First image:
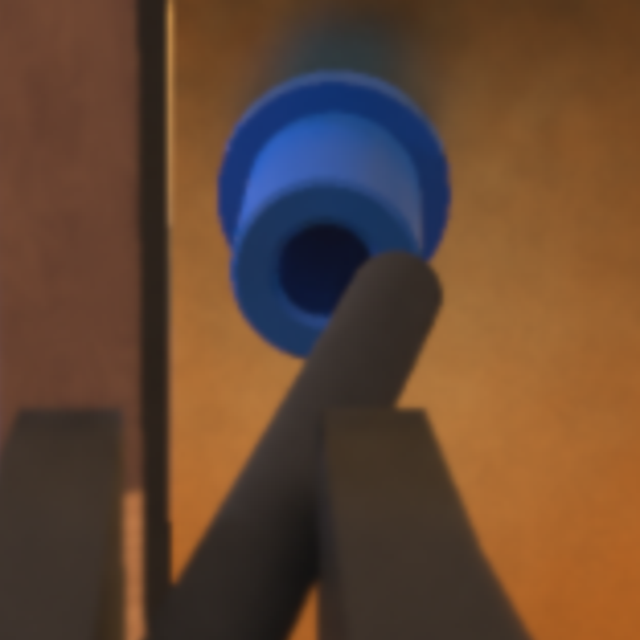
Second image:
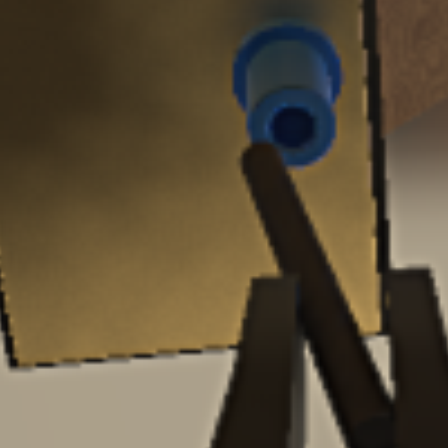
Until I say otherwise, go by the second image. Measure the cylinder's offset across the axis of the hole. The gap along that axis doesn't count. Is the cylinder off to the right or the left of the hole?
It's off to the left.

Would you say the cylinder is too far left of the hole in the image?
Yes

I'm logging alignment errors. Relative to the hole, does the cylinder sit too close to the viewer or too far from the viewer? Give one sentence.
It sits too far from the viewer.

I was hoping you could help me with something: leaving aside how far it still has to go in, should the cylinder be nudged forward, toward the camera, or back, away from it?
forward

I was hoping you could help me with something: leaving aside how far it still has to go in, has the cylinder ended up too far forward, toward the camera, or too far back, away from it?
back

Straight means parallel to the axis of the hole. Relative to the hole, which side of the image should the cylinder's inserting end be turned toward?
Right
